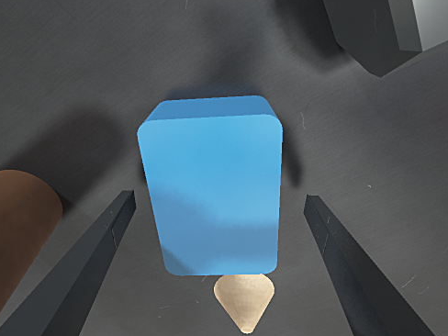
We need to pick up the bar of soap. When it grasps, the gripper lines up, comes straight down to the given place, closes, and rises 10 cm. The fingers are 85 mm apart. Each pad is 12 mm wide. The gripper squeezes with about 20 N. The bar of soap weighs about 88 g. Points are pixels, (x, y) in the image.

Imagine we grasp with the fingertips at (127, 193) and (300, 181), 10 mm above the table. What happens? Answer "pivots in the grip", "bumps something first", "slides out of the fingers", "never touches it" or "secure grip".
secure grip
